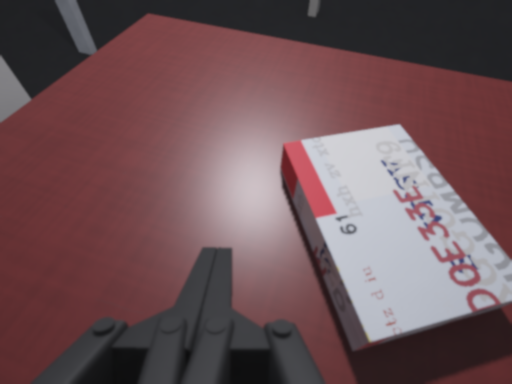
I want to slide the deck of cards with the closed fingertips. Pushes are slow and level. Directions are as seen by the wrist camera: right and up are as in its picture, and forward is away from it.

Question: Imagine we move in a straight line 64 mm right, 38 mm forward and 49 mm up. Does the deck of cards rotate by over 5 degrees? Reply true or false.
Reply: true

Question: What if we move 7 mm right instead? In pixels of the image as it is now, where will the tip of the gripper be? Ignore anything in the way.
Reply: [236, 272]

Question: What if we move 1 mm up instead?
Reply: [217, 269]
